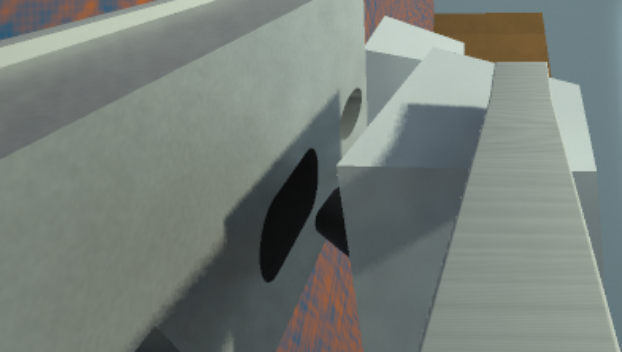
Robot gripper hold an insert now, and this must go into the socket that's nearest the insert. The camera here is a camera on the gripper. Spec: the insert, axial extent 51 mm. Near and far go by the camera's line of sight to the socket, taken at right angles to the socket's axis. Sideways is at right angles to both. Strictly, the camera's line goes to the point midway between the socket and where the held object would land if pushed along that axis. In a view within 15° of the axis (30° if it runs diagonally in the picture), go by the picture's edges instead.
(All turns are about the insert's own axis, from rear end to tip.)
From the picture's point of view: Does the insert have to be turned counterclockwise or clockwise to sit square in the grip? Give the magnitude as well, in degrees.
counterclockwise, 10°
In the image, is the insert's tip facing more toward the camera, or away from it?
away
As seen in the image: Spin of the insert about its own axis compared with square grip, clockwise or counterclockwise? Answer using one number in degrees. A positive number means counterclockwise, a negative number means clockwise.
-10
